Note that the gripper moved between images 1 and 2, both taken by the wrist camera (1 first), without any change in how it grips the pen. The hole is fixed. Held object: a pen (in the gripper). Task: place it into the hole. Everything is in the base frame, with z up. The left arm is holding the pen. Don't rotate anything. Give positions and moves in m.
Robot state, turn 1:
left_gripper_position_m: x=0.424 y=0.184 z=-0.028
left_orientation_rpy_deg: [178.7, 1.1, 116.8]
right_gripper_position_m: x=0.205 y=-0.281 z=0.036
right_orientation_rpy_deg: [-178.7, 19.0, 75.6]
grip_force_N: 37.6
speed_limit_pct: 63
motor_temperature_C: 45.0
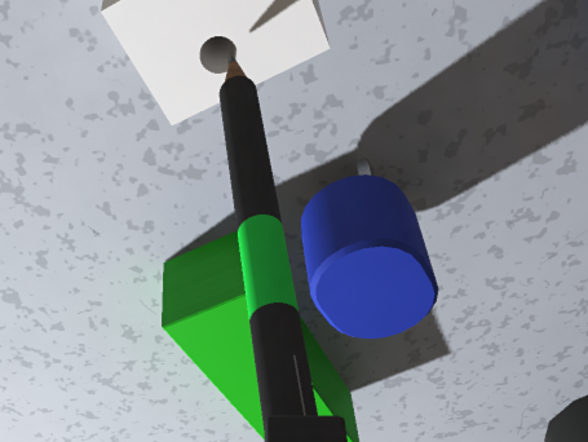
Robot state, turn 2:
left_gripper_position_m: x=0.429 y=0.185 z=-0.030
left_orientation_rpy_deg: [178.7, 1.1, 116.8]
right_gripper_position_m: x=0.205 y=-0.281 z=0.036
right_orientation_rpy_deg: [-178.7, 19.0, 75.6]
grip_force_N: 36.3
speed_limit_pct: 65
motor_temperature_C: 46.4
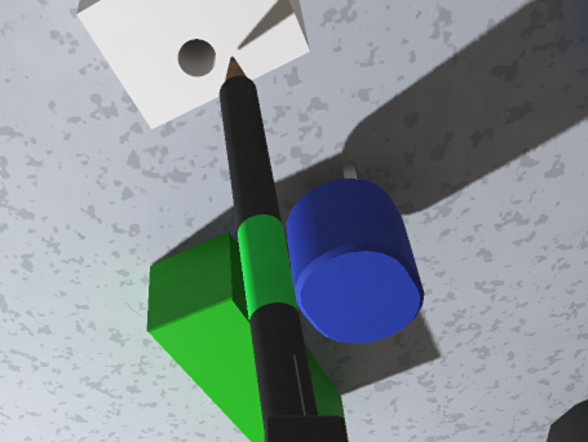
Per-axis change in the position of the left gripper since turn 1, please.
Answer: x=0.005 y=0.001 z=-0.002
